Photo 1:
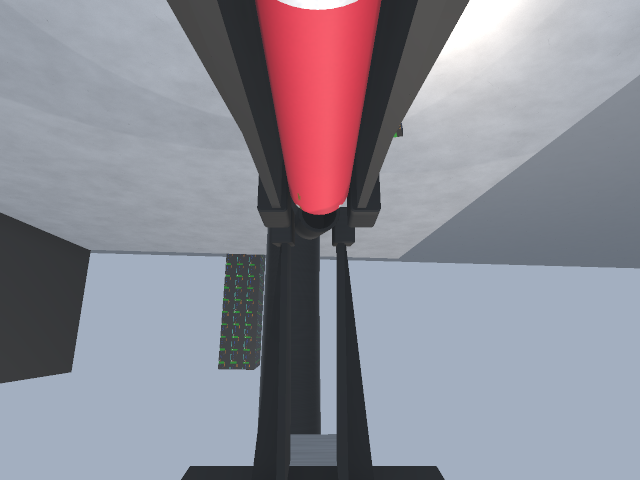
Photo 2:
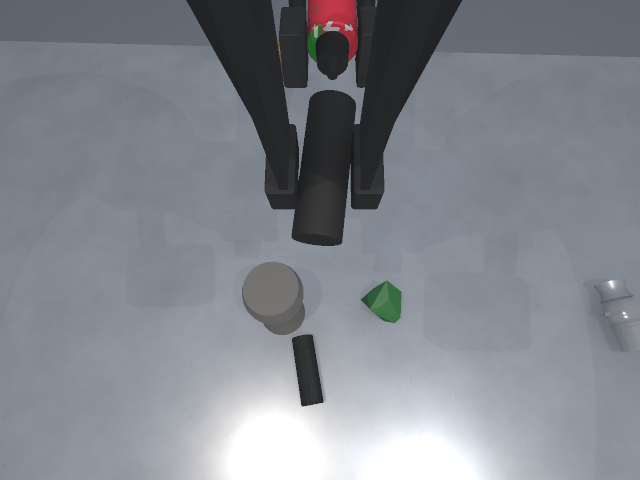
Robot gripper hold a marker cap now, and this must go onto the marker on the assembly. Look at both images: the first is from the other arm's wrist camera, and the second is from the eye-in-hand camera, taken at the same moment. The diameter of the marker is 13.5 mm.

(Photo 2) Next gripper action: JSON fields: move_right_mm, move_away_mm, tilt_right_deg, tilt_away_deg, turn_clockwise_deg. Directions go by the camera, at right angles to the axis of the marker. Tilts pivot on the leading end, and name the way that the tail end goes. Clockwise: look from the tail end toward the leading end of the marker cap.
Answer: {"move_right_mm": 0.0, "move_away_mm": -2.1, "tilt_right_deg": 6, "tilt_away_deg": -14, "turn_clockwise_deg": 0}
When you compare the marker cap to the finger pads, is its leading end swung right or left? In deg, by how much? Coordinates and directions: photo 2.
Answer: Right, 6°
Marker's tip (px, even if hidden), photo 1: [319, 205]
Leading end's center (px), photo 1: [319, 211]
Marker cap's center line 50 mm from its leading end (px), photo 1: [309, 222]
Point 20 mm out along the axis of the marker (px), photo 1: [319, 222]
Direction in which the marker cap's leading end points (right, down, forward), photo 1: [0.11, -0.05, -0.99]
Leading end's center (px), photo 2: [332, 103]
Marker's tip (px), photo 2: [332, 75]
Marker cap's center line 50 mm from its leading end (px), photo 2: [317, 232]
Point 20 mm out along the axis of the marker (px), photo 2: [332, 115]
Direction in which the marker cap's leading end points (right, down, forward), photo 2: [0.11, -0.97, 0.21]
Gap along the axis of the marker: 12.2 mm
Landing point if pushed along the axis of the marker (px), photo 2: [332, 80]
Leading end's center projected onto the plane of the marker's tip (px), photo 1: [319, 200]
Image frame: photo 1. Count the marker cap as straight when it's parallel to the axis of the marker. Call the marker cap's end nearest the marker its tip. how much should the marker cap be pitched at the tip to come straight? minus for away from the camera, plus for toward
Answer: -14°
